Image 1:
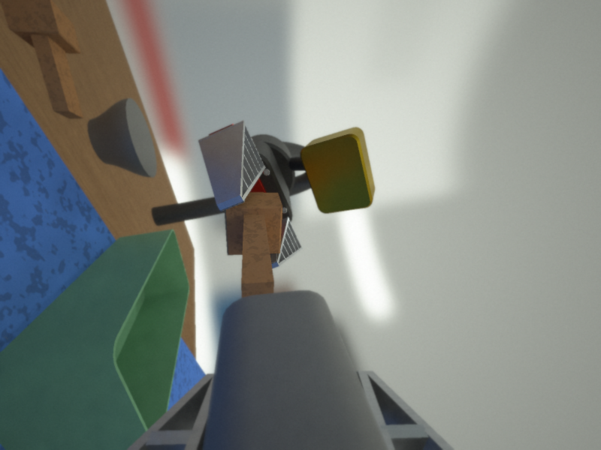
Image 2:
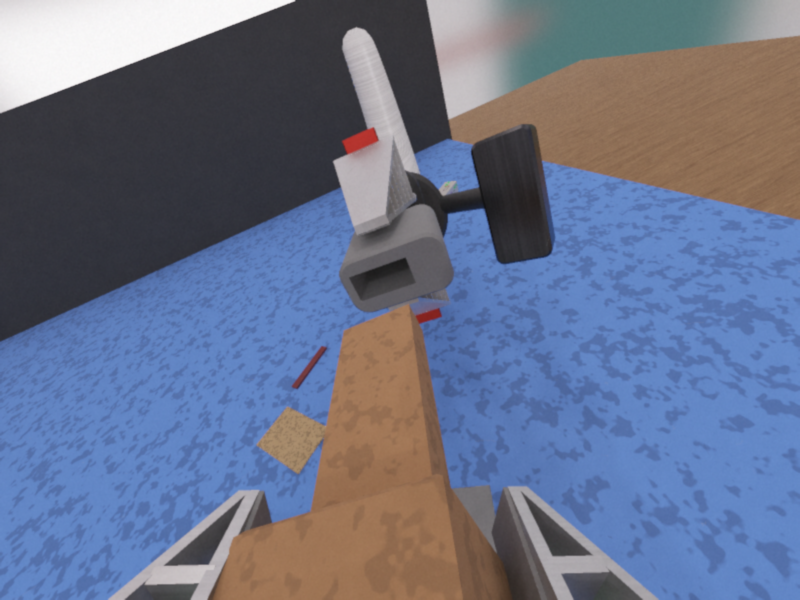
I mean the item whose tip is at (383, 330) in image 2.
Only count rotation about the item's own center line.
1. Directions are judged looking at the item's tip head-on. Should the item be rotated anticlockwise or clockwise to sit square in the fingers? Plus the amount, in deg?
Anticlockwise, 26.0°
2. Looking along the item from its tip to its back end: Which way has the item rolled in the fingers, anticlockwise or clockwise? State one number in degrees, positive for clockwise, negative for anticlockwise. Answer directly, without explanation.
26.0
